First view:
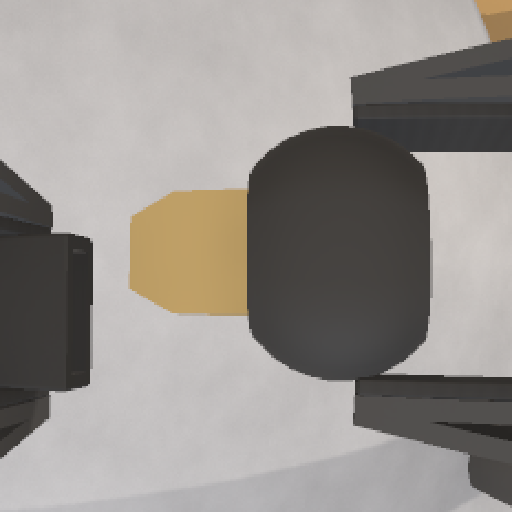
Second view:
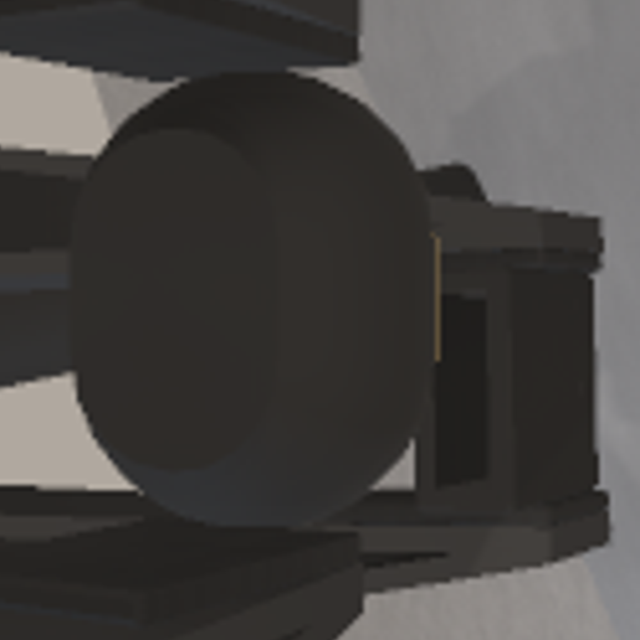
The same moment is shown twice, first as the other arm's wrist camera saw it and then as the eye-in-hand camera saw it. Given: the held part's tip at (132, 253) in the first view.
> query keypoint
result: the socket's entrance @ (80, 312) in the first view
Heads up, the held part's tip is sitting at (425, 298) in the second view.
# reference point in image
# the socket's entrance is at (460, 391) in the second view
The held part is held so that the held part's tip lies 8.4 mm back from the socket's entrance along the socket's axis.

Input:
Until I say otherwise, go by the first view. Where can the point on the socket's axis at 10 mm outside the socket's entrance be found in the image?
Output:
(142, 312)
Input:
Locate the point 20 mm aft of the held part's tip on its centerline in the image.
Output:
(265, 252)
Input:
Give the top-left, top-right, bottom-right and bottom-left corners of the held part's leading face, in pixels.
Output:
(130, 216), (136, 219), (134, 290), (129, 288)
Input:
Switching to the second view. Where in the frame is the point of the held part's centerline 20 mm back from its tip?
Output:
(323, 299)
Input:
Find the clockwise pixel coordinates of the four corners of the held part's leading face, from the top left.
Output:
(411, 240), (438, 240), (438, 357), (412, 356)
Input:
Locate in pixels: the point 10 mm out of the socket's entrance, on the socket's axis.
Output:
(416, 395)
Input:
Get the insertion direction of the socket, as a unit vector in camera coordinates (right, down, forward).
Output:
[0.56, 0.02, 0.83]
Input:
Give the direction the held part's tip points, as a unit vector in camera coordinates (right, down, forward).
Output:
[0.56, 0.01, 0.83]
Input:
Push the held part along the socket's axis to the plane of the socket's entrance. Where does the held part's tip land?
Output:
(461, 299)
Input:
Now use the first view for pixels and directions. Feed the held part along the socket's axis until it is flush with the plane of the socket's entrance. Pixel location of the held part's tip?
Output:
(81, 254)
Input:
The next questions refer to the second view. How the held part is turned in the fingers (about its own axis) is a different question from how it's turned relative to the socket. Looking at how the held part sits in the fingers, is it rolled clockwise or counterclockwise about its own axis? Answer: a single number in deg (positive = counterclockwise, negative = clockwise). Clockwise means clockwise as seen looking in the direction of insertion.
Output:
0
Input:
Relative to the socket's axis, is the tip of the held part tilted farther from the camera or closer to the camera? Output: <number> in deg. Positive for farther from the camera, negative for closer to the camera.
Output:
0
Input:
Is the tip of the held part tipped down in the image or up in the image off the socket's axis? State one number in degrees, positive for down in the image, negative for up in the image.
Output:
-1
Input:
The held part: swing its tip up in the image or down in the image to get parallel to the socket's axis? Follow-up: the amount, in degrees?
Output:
1° down
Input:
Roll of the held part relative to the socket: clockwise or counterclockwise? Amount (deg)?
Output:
2° clockwise
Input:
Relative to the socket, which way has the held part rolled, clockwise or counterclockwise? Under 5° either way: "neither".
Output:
neither
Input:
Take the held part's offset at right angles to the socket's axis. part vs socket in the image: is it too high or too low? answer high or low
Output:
high
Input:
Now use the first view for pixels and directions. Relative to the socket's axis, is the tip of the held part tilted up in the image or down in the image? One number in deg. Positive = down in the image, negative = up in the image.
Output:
-1
